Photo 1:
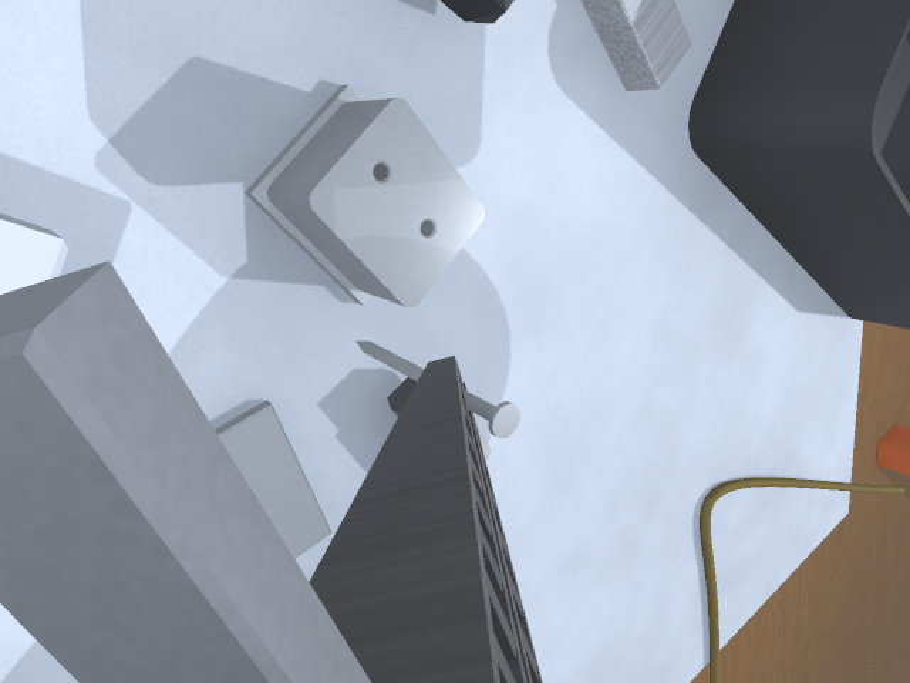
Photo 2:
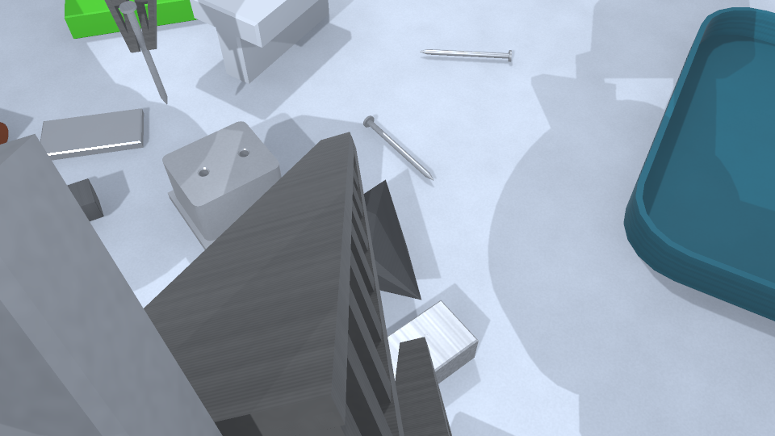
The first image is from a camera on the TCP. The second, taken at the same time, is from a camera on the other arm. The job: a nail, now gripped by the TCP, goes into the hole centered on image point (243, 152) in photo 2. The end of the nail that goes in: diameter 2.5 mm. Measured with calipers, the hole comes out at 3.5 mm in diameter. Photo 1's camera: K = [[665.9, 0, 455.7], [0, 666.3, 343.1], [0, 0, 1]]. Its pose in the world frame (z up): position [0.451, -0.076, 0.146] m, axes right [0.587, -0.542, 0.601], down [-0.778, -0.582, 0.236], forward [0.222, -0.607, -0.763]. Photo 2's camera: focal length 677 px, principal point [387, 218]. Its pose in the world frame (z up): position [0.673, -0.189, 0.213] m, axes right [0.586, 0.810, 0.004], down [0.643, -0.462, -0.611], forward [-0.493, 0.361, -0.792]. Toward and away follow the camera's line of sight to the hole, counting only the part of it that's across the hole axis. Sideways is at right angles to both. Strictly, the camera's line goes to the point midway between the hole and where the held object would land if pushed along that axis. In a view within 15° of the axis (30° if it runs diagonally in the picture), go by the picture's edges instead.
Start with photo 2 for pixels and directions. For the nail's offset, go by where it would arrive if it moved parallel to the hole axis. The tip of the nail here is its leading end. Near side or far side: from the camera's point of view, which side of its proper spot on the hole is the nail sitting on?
Far side
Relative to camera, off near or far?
Far
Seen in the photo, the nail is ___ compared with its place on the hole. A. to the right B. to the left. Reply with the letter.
B
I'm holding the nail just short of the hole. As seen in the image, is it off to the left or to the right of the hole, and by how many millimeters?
To the left, 22.3 mm
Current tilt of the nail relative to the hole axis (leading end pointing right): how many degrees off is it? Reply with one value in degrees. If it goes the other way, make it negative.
2
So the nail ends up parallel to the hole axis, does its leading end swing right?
No
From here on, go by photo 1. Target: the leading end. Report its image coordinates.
[357, 341]
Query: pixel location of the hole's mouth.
[382, 172]
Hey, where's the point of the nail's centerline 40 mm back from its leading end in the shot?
[489, 411]
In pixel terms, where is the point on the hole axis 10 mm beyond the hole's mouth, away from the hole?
[408, 174]
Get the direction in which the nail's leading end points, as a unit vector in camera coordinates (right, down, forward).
[-0.61, -0.27, 0.74]
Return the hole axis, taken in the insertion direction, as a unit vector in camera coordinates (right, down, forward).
[-0.60, -0.24, 0.76]
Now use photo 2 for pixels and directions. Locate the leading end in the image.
[166, 104]
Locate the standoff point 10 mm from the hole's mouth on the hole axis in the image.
[239, 134]
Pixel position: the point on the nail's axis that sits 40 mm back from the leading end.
[131, 16]
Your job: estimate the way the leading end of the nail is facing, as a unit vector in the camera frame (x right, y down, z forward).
[0.04, 0.60, 0.80]
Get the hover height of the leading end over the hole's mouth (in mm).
9.6 mm
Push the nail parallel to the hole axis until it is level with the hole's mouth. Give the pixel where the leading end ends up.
[173, 122]
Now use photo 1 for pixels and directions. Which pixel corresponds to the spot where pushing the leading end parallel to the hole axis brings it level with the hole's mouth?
[334, 330]
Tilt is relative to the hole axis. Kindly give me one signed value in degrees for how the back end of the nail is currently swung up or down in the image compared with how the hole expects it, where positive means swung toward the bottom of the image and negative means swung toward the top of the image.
+2°
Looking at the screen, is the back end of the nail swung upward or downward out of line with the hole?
downward
